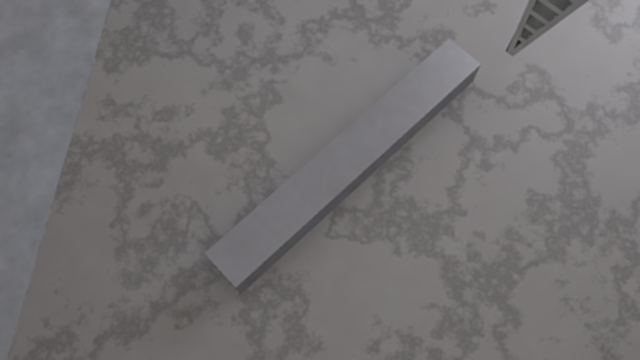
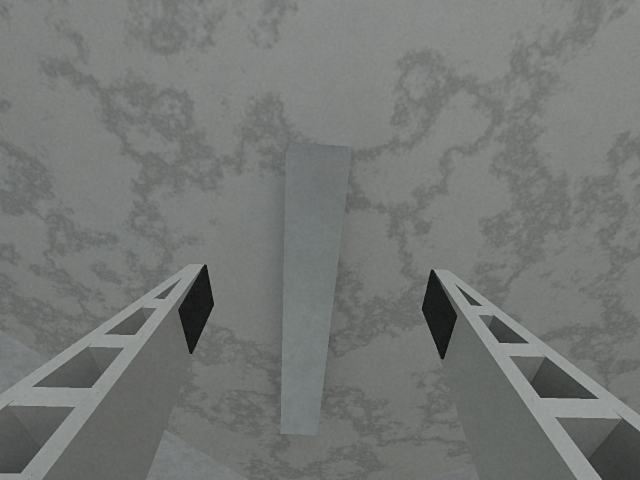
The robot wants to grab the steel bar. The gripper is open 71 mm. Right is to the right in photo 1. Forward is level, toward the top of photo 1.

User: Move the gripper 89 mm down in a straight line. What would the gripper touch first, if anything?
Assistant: Nothing
